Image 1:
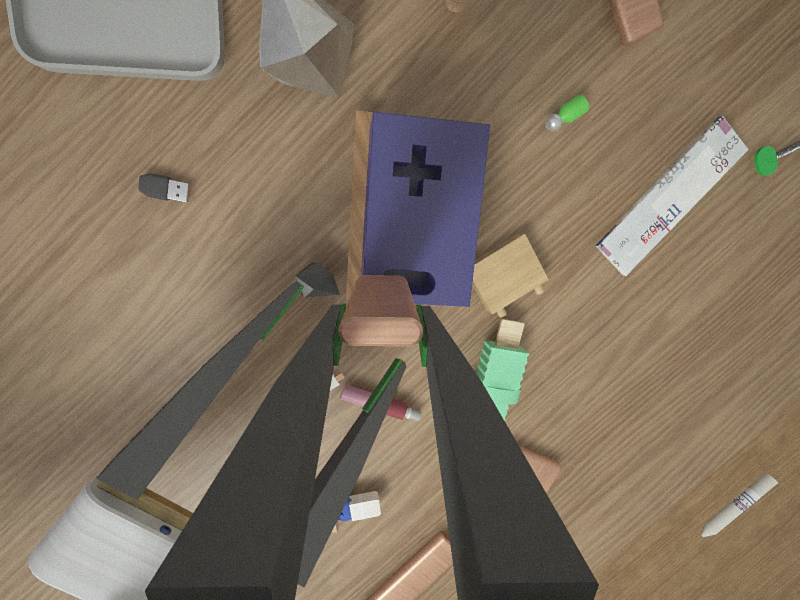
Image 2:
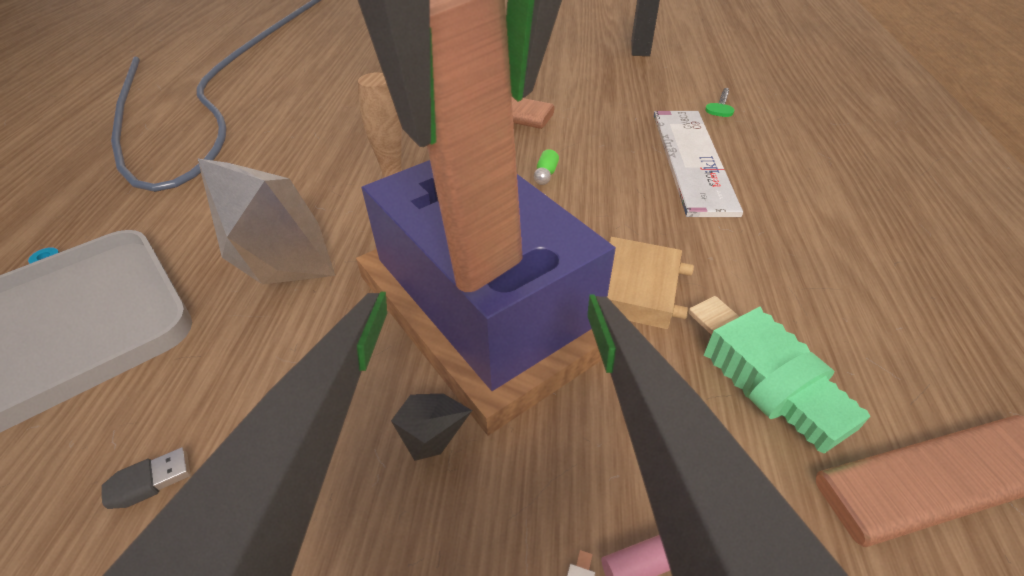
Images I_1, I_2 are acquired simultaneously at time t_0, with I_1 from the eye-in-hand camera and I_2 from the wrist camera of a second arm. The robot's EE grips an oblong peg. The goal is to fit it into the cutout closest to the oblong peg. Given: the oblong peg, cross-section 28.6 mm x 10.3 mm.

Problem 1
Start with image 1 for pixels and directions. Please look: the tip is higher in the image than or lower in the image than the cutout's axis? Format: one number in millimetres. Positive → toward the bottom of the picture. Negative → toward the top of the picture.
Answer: -0.9
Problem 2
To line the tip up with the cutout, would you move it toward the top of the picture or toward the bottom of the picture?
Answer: Down
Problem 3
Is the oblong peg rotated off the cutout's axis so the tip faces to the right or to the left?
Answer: Right
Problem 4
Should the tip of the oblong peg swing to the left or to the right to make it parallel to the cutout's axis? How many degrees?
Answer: 4° left
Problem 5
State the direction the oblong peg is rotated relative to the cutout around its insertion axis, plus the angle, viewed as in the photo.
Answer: counterclockwise, 3°
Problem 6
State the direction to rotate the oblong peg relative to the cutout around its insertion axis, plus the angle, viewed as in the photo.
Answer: clockwise, 3°
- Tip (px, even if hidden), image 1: (381, 284)
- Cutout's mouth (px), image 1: (408, 282)
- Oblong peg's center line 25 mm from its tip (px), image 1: (381, 292)
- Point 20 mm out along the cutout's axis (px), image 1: (412, 288)
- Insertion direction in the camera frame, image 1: [-0.11, -0.21, 0.97]
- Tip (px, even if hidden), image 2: (490, 271)
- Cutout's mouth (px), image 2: (523, 268)
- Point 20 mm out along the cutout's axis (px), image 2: (523, 229)
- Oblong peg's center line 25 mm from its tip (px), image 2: (483, 219)
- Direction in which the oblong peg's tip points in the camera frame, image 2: [0.06, 0.67, 0.74]
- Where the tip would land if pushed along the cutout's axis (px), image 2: (490, 286)
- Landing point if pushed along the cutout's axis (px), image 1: (380, 281)
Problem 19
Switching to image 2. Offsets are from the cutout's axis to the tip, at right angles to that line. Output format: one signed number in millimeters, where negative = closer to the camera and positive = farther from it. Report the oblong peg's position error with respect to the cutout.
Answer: -9.5
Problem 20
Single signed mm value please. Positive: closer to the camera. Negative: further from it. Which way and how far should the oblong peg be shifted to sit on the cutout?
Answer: -9.5
